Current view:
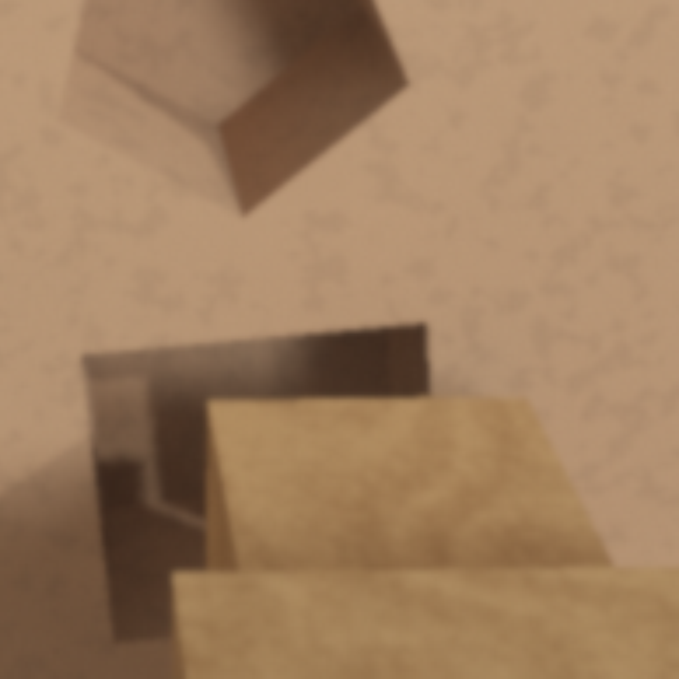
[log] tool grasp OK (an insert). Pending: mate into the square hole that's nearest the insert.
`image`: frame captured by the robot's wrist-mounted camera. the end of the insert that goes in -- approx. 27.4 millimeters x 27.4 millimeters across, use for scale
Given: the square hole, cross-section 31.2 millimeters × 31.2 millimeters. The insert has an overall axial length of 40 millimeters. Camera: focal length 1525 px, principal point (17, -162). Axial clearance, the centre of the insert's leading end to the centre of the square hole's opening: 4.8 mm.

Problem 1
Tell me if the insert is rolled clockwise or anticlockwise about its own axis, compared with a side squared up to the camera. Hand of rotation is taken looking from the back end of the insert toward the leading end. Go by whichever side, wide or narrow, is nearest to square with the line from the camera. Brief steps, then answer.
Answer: Across its leading end, its midline runs from (218, 527) to (499, 523)
Square to the camera, that would run from (223, 560) to (496, 489)
So it's rolled about 16° clockwise
Answer: Clockwise
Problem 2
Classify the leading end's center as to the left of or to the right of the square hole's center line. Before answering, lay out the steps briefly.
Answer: Leading end at (359, 525), square hole at (265, 487)
Gap along the axis ≈ 4.8 mm
Pushed straight in, it lands at (348, 489)
Its miss has a component of 79.3 px to the right
Scale that way ≈ 10.87 px/mm
Offset = 79.3 / 10.87 = 7.3 mm
Answer: Right
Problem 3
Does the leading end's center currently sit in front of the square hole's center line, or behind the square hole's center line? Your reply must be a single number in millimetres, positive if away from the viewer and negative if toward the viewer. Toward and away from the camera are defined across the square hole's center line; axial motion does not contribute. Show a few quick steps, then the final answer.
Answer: Leading end at (359, 525), square hole at (265, 487)
Gap along the axis ≈ 4.8 mm
Pushed straight in, it lands at (348, 489)
Its miss has a component of 20.7 px away from the viewer
Scale that way ≈ 9.34 px/mm
Offset = 20.7 / 9.34 = 2.2 mm
Answer: 2.2
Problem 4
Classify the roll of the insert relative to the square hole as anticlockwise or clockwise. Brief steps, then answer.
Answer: Across its leading end, its midline runs from (218, 527) to (499, 523)
Matched to the square hole, that would run from (219, 538) to (499, 512)
So it's rolled about 5° clockwise
Answer: Clockwise
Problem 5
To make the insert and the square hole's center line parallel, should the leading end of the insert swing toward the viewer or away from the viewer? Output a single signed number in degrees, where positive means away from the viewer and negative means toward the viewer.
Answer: 0
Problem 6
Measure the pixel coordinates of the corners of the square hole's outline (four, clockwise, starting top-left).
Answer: (79, 354), (427, 321), (443, 614), (113, 643)
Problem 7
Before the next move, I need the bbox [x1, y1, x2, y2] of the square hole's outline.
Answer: [79, 321, 443, 643]
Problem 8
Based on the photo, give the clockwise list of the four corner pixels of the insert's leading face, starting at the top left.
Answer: (220, 404), (507, 400), (492, 641), (217, 644)
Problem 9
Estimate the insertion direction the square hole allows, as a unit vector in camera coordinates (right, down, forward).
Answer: [0.01, -0.25, 0.97]
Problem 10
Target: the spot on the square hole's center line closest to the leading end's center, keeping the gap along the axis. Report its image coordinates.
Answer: (273, 522)
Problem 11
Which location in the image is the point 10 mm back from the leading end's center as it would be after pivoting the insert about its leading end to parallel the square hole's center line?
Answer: (384, 607)
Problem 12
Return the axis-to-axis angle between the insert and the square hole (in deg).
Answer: 0
